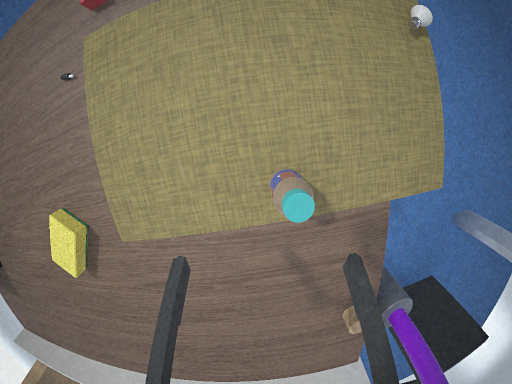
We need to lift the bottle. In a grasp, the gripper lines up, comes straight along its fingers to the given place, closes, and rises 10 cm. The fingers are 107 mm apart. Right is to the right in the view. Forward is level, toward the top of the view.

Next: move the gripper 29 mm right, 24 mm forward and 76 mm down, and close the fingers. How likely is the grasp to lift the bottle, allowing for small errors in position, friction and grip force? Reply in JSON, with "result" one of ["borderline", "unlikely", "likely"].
{"result": "likely"}

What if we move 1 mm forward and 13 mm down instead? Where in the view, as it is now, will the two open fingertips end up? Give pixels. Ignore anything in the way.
(192, 252) and (339, 250)

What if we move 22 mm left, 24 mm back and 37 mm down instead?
(179, 259) and (301, 261)
